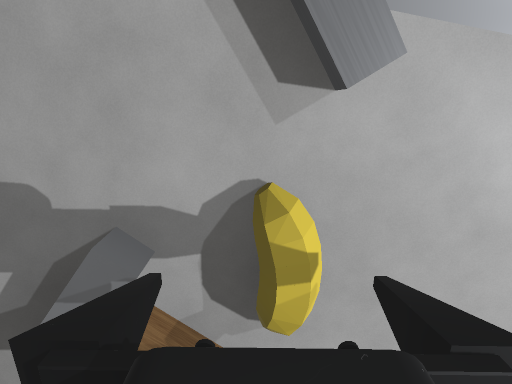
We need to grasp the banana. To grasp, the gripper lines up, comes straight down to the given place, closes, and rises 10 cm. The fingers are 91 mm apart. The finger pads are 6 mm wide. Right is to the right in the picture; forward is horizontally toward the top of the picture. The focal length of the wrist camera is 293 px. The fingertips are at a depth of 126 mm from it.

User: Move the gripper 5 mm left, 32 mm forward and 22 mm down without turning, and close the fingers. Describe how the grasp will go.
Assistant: A finger catches its edge, and pushes it aside.

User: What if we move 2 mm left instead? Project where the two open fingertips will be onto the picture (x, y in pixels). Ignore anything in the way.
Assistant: (156, 278) and (368, 280)
